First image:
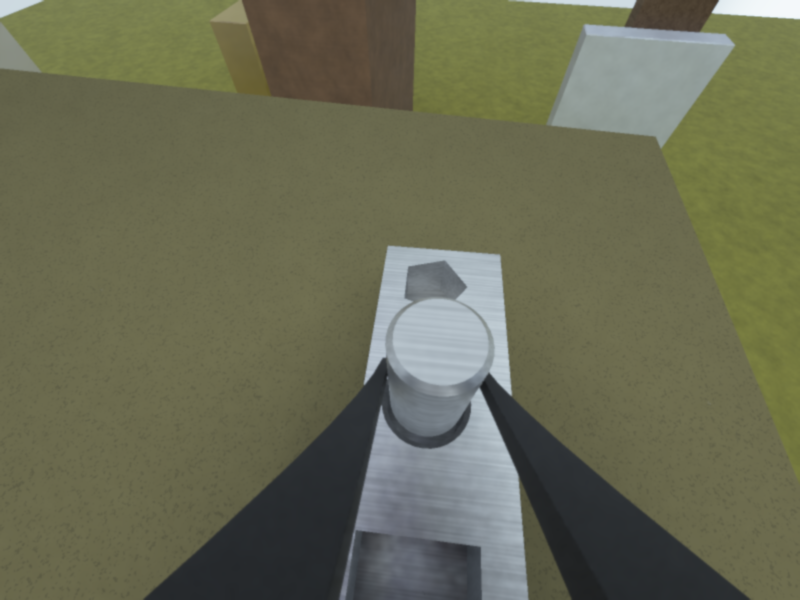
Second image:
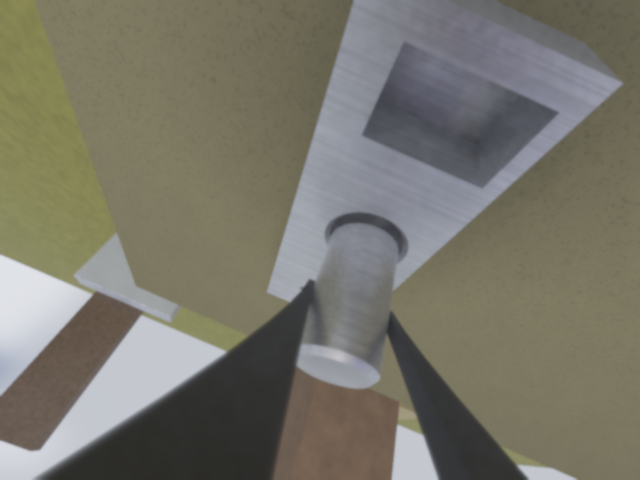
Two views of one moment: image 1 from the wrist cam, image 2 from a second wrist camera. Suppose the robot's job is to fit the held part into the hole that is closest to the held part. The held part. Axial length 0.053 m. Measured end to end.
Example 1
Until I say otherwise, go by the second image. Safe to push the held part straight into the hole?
Yes. It's lined up and straight, so guide it straight in.

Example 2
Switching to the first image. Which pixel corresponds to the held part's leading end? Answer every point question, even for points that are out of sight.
(426, 398)

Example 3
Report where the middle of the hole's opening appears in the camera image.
(426, 400)

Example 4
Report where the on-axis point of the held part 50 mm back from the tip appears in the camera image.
(439, 343)

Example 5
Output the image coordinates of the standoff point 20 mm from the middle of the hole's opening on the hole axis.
(430, 383)

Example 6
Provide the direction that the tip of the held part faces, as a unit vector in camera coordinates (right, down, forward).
[0.00, 0.55, 0.84]

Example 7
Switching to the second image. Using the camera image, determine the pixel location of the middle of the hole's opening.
(364, 243)

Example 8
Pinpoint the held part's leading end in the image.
(364, 244)

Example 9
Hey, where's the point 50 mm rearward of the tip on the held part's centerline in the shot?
(334, 362)

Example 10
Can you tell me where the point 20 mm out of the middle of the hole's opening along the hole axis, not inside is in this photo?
(354, 282)

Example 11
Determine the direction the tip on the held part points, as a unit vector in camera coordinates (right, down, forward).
[0.28, -0.73, 0.62]

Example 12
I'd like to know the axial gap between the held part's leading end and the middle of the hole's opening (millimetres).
0.1 mm

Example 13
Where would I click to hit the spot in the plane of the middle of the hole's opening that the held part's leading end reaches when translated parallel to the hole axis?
(364, 244)

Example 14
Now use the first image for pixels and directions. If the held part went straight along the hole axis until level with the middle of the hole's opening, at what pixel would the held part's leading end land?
(426, 399)

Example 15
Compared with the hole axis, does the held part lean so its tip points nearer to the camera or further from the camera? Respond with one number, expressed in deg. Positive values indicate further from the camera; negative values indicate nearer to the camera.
0
